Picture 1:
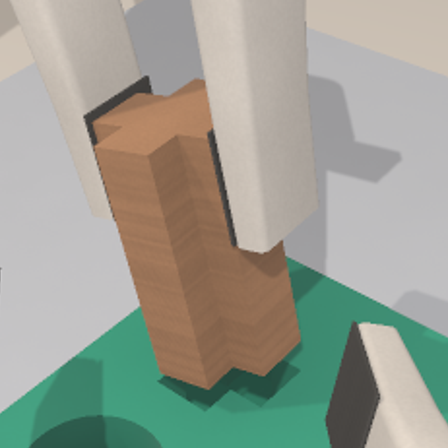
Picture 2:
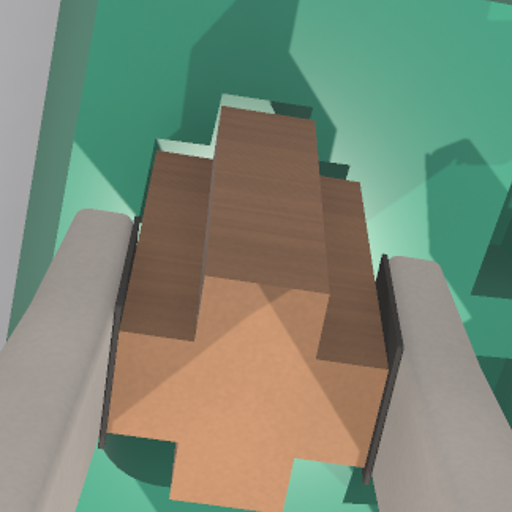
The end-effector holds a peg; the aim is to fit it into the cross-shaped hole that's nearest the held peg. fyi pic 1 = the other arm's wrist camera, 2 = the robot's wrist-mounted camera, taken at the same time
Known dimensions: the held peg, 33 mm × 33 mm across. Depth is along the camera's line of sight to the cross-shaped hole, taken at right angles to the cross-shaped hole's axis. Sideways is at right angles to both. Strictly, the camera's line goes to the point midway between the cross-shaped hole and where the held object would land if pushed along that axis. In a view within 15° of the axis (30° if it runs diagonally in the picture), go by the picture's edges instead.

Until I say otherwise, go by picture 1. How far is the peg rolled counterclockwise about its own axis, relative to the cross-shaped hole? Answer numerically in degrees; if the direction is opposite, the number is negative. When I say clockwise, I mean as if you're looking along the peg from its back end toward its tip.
4

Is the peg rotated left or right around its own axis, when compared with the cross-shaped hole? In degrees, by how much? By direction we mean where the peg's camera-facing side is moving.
Right, 4 degrees

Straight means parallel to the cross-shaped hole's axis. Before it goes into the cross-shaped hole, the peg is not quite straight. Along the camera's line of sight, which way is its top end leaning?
Away from the camera

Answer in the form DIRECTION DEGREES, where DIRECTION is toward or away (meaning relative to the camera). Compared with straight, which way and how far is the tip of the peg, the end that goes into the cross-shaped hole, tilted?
toward 9
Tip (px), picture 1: x=226, y=341
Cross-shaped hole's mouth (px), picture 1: x=227, y=356
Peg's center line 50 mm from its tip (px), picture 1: x=181, y=151
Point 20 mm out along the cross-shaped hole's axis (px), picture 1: x=224, y=295
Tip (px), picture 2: x=251, y=208
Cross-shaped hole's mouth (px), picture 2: x=244, y=193
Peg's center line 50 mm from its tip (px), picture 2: x=246, y=367
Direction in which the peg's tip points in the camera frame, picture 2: [-0.01, -0.50, 0.87]
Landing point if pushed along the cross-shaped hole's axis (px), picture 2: x=245, y=193
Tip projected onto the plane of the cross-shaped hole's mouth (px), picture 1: x=227, y=357
